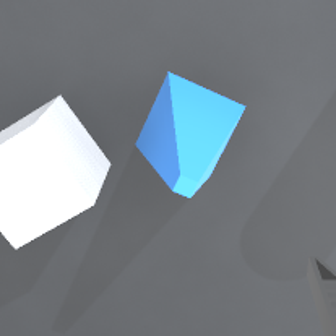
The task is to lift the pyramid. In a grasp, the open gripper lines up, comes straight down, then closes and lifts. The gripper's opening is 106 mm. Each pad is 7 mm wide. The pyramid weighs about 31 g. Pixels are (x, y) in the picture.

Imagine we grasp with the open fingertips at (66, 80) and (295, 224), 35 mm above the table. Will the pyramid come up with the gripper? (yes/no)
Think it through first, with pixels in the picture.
Way in: clear.
The fingers overlap it by 25 mm from their tips.
Width at the pads: 20 mm
Once gripped, the pads press on it about 15° from head-on.
Weight: about 31 g
Center of mass: (188, 140), 0 mm horizontally from the middle of where it's gripped
The pads can hold that.
Answer: yes
